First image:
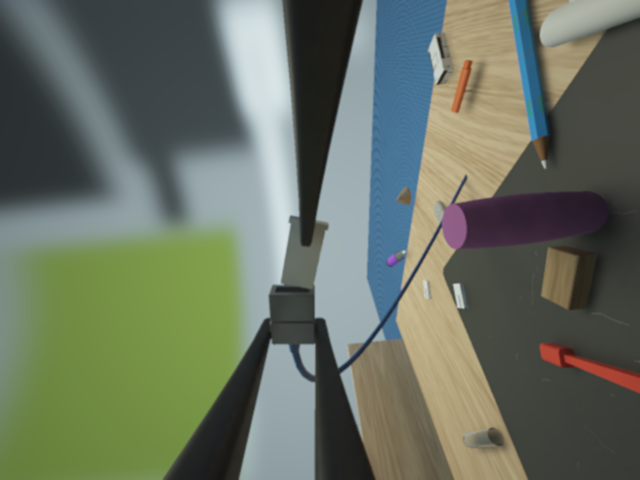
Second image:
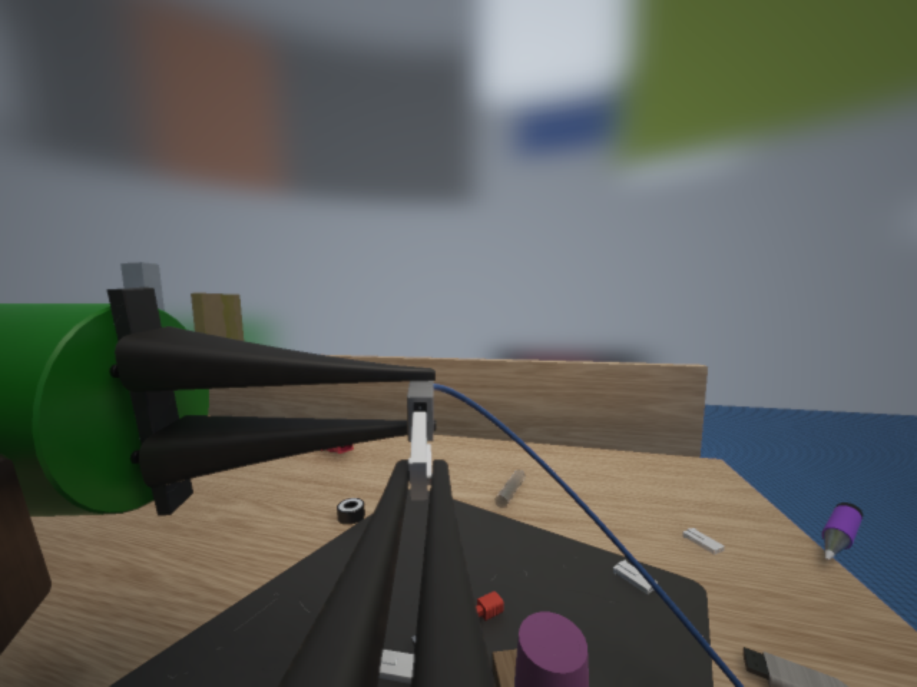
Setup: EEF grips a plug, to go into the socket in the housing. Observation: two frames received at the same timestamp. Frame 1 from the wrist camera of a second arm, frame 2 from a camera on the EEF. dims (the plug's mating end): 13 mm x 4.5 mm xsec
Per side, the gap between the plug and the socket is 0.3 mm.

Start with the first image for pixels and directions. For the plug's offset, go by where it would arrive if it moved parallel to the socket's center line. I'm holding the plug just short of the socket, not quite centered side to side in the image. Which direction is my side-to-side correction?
Leftward.
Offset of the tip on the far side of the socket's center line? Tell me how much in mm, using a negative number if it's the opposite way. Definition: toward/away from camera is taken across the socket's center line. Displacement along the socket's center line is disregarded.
-0.2
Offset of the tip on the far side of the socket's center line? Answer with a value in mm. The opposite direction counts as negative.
-0.2
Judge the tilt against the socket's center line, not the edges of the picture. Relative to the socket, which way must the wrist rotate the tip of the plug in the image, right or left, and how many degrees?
Right, 11 degrees
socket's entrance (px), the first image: (292, 289)
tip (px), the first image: (296, 284)
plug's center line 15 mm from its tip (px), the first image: (303, 248)
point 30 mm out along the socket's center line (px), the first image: (289, 215)
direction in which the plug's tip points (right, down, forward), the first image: [-0.20, 0.93, 0.31]
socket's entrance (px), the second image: (420, 419)
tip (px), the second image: (420, 427)
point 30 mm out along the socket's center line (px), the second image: (416, 463)
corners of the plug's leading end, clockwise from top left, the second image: (412, 412), (425, 411), (426, 441), (414, 441)
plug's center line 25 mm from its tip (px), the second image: (418, 478)
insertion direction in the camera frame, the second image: [-0.05, -0.24, 0.97]
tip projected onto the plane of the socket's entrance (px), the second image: (420, 424)
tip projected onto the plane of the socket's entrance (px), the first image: (296, 289)
